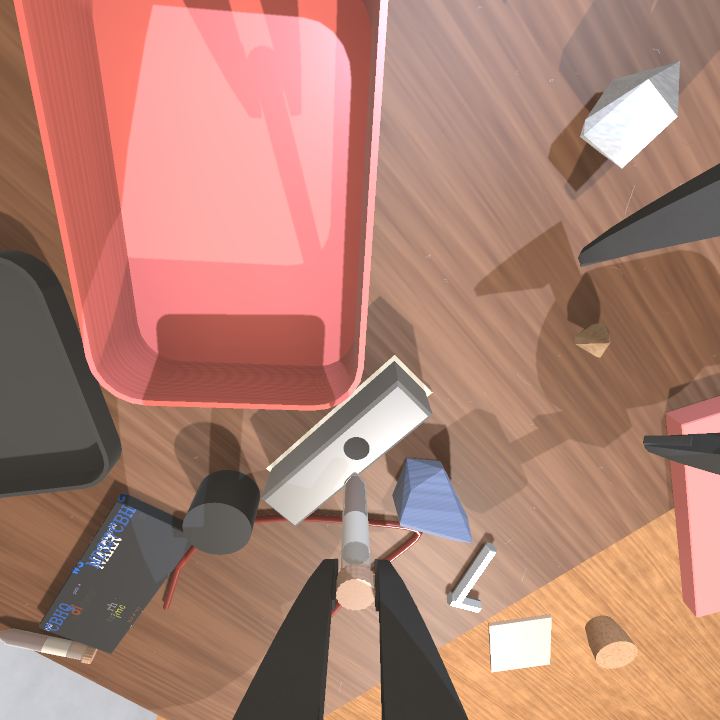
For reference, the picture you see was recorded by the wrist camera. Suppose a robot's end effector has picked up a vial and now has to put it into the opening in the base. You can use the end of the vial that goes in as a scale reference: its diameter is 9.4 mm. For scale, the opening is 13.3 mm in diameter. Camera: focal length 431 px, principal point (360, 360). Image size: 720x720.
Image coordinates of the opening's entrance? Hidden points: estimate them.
(356, 448)
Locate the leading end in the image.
(354, 474)
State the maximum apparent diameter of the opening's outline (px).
26
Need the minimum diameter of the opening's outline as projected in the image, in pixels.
23
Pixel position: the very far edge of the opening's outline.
(356, 459)
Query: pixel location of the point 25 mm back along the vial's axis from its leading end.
(355, 510)
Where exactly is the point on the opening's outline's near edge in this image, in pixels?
(357, 437)
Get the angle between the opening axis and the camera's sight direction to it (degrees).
31
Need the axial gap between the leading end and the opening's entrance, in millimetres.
29.2
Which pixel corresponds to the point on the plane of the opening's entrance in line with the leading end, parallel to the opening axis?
(356, 440)
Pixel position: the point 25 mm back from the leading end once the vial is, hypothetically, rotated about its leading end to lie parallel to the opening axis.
(353, 512)
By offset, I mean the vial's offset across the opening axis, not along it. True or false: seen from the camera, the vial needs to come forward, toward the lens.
False
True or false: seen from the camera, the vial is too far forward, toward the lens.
True
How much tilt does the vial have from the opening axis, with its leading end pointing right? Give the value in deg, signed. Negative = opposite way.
-2
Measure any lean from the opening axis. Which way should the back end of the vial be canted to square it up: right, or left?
It should be canted left.
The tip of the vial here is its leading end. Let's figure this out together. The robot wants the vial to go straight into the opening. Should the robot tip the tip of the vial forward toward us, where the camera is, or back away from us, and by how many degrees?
Forward toward us, 2 degrees.
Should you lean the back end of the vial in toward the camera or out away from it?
away
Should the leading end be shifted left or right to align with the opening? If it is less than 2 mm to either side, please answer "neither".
neither
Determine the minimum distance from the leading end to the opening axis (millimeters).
4.6
